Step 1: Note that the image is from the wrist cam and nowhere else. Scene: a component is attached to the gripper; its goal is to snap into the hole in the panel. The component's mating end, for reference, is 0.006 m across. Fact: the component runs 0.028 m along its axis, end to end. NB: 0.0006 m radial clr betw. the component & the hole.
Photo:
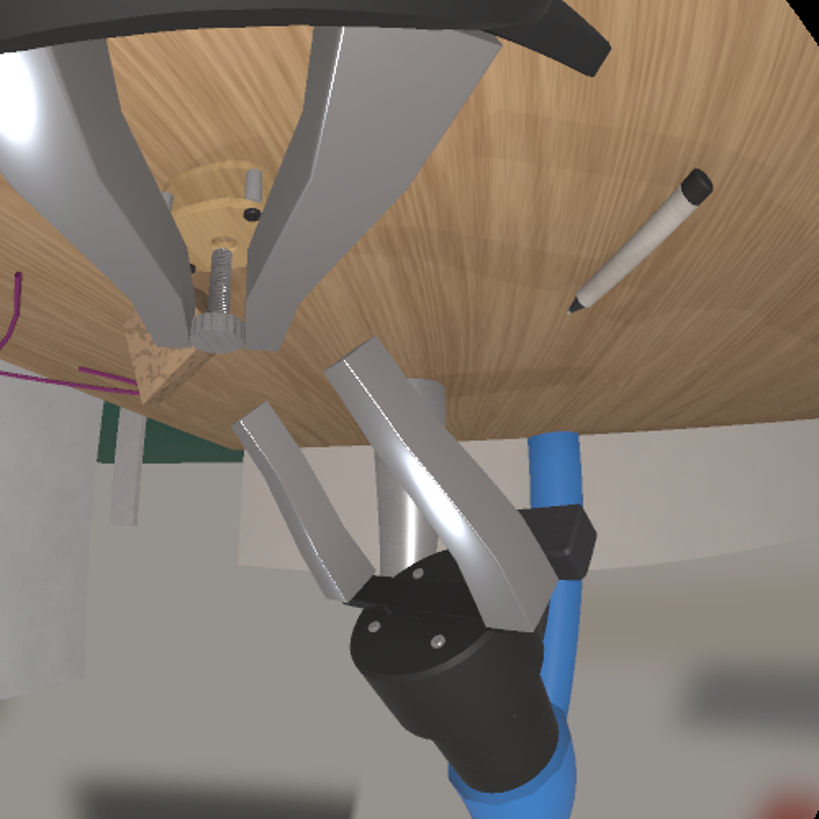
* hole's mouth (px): (224, 244)
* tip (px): (222, 253)
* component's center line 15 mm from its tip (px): (219, 298)
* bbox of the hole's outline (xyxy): [212, 238, 236, 251]
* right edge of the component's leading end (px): (232, 254)
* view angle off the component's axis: 53°
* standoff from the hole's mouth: 11 mm
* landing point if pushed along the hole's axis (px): (224, 224)
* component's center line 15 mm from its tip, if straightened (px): (218, 299)
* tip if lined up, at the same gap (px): (222, 272)
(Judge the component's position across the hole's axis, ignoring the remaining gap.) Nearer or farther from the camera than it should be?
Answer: nearer
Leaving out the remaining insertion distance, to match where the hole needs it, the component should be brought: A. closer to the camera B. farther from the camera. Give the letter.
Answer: B
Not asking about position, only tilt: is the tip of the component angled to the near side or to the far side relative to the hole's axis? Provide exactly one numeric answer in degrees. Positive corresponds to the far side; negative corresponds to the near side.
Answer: +2
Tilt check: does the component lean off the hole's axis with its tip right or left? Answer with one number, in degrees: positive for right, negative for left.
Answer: -1
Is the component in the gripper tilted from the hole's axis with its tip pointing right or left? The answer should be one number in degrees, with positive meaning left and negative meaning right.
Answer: +1
